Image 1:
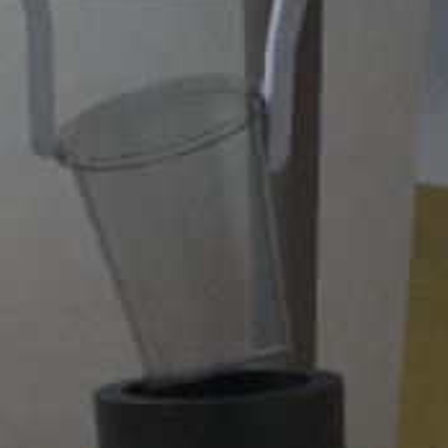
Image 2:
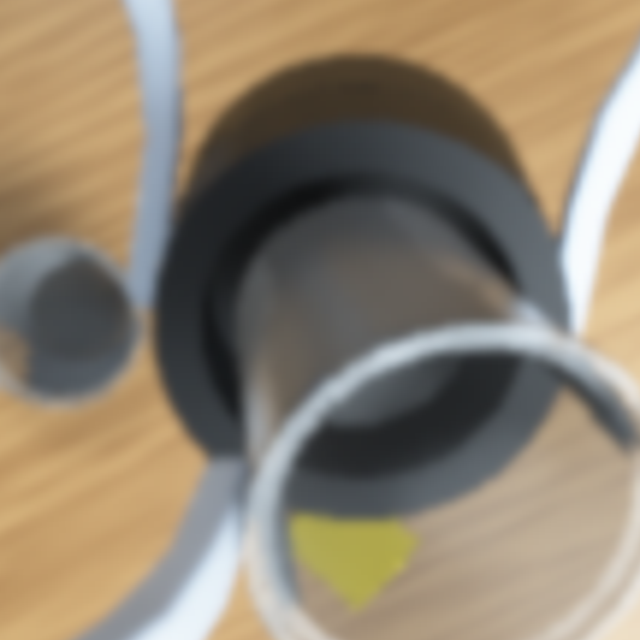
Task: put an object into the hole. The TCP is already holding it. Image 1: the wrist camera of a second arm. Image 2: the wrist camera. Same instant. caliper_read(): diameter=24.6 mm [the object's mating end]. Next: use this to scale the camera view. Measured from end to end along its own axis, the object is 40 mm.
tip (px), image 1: (220, 369)
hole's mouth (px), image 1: (217, 382)
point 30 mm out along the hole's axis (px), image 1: (206, 196)
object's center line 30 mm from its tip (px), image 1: (174, 185)
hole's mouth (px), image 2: (363, 331)
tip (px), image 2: (362, 317)
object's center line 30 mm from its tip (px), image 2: (434, 465)
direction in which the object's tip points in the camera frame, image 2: [-0.23, -0.47, 0.85]
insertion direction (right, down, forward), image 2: [-0.05, -0.40, 0.91]
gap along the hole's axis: 2.6 mm
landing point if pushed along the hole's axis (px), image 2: (361, 308)
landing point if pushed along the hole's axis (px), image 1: (221, 384)
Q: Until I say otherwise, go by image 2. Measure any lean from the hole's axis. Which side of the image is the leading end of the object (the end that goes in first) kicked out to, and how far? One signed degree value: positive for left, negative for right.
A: 10°
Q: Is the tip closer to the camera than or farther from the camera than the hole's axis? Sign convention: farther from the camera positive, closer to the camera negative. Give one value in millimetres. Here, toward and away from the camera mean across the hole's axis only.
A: -2.4
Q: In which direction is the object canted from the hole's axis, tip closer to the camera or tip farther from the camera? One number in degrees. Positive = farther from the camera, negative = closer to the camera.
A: -6
